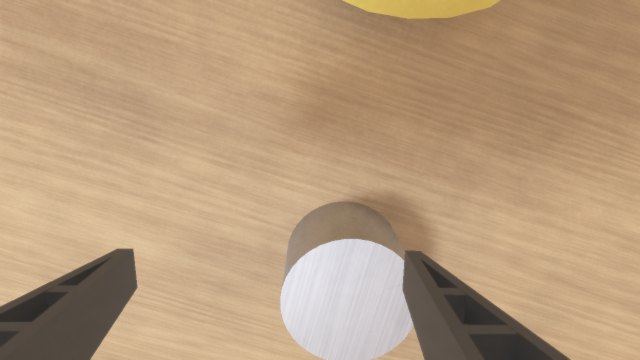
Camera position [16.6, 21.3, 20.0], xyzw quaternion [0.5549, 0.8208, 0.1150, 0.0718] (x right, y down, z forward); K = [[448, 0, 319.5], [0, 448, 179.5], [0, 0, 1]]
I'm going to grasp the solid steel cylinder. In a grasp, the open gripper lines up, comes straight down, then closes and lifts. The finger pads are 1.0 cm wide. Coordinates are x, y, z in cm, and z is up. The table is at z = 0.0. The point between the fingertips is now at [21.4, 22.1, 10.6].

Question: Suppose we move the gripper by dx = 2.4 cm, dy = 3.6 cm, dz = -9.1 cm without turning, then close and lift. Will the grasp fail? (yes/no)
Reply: no

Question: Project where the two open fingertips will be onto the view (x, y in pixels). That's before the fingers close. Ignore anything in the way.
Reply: [276, 247] and [414, 248]

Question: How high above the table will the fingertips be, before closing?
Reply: 1.4 cm

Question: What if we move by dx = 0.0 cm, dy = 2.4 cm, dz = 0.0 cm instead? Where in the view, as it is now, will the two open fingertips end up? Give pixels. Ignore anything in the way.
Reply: [233, 302] and [494, 304]

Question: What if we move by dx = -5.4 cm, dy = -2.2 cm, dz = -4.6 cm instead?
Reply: [172, 17] and [381, 20]

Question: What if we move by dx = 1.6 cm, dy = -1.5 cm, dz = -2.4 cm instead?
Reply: [102, 258] and [318, 260]

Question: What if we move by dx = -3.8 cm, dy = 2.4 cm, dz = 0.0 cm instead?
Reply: [292, 156] and [577, 159]

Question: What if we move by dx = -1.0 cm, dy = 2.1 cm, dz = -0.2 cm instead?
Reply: [238, 257] and [500, 259]

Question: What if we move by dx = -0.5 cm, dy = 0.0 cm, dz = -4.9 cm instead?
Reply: [196, 187] and [382, 189]

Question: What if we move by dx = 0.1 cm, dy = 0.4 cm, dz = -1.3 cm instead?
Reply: [168, 251] and [405, 253]

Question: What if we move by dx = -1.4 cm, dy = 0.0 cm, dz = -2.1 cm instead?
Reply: [179, 189] and [410, 191]
